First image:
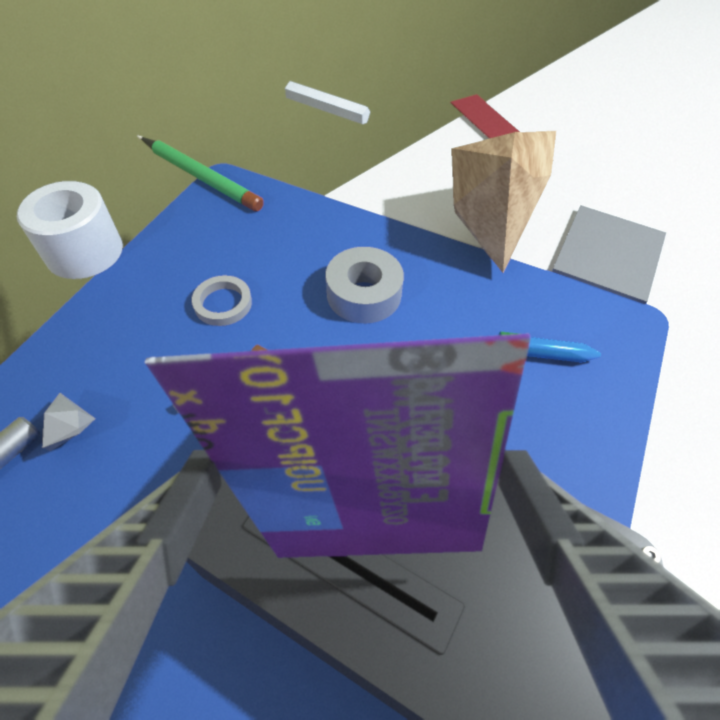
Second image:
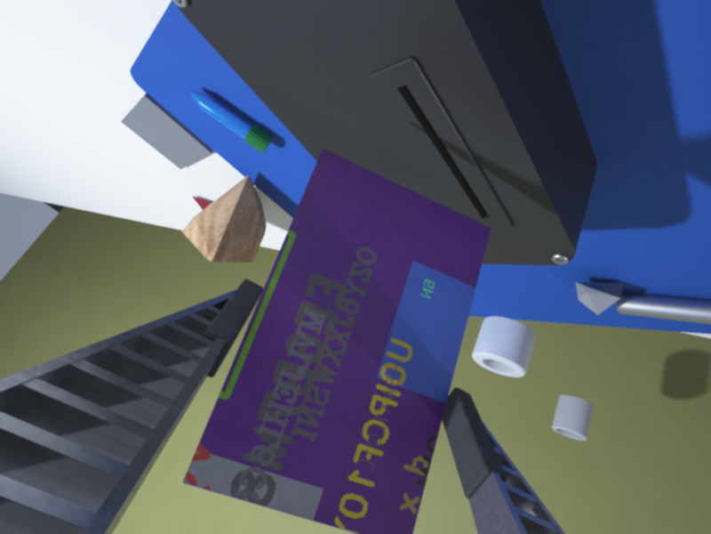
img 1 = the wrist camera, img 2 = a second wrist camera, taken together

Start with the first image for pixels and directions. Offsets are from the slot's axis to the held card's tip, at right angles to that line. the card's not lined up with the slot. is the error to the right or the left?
to the right

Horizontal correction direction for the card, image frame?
left

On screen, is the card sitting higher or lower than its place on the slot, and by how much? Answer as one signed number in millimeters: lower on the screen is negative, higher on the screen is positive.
-1.5 mm

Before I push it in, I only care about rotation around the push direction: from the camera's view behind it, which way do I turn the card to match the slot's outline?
Clockwise

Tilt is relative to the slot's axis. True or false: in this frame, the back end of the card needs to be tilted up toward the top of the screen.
False

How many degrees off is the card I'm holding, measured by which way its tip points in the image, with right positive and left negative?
7°

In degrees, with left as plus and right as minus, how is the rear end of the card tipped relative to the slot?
+7°

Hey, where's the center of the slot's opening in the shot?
[349, 563]

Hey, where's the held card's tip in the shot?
[378, 553]

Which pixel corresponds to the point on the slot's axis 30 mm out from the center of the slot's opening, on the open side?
[350, 533]

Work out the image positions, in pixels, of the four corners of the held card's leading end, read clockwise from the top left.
[283, 554], [476, 548], [476, 551], [283, 557]

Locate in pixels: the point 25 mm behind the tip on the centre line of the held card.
[370, 516]

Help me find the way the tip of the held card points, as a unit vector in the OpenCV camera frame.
[0.10, 0.61, 0.78]

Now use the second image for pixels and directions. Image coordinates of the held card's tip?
[409, 190]

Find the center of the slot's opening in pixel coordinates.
[449, 161]

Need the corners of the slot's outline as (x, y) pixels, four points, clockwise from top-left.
[396, 88], [405, 84], [490, 218], [482, 218]

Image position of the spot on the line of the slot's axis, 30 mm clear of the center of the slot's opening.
[414, 240]

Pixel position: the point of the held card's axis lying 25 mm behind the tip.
[383, 269]

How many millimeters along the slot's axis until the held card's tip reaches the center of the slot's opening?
17.6 mm

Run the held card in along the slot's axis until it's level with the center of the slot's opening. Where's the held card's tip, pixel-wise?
[431, 145]

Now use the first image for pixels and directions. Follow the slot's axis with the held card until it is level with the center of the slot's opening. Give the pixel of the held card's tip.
[375, 569]
